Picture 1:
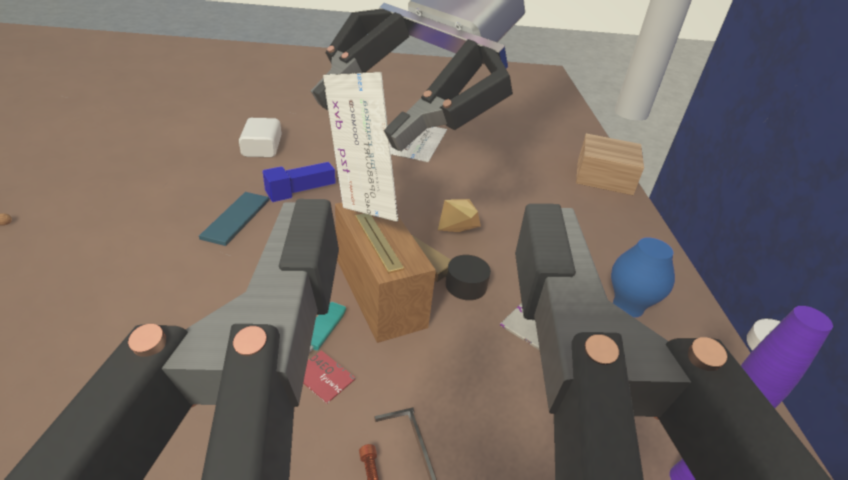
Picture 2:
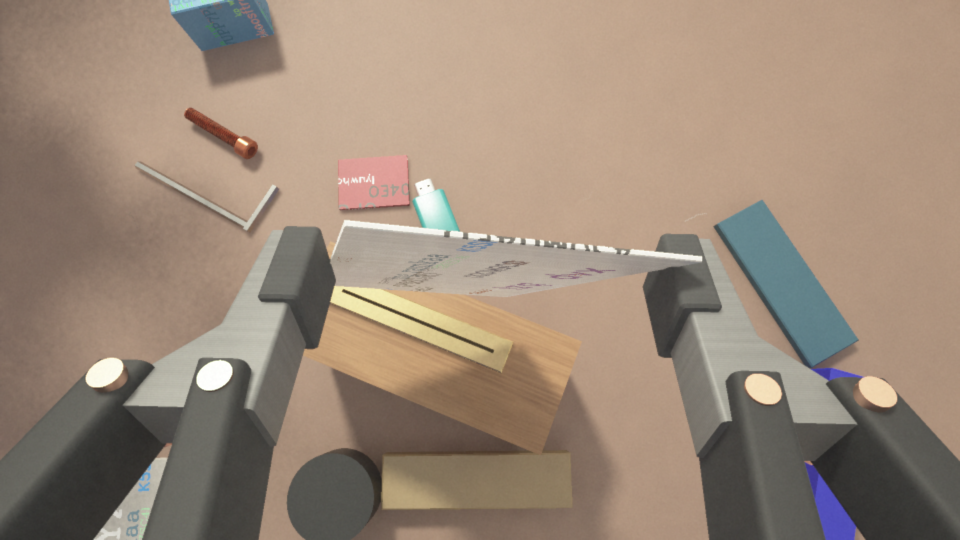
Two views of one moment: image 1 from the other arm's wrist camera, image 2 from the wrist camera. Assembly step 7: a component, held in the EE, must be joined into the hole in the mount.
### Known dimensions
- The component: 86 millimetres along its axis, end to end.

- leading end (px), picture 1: (369, 214)
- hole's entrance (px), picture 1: (378, 239)
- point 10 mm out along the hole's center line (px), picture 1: (378, 227)
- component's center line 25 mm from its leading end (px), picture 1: (364, 176)
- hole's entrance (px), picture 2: (416, 320)
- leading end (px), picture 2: (418, 290)
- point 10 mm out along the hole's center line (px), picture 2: (413, 316)
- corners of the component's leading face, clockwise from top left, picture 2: (326, 282), (500, 294), (500, 297), (326, 285)
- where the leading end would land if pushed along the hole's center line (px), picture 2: (425, 302)
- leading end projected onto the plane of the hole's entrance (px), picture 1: (368, 241)

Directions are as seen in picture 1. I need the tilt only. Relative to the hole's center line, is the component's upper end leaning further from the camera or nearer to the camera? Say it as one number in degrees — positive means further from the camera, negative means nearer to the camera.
+17

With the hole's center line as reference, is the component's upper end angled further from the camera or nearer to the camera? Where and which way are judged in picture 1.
further

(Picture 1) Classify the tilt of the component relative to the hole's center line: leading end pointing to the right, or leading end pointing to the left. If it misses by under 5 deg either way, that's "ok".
right

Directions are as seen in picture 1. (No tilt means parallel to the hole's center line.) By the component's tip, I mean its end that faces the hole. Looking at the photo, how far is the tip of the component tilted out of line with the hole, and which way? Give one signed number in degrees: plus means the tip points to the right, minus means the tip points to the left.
8°

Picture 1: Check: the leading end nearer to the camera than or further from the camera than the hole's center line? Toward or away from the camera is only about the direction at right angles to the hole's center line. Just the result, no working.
nearer

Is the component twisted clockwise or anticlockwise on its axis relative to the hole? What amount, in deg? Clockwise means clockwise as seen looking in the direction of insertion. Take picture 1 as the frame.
21 deg anticlockwise

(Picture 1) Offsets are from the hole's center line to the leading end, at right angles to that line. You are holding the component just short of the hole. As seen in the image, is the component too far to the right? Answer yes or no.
No

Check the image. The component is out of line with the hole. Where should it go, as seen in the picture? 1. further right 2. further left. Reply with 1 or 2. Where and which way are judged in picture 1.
1
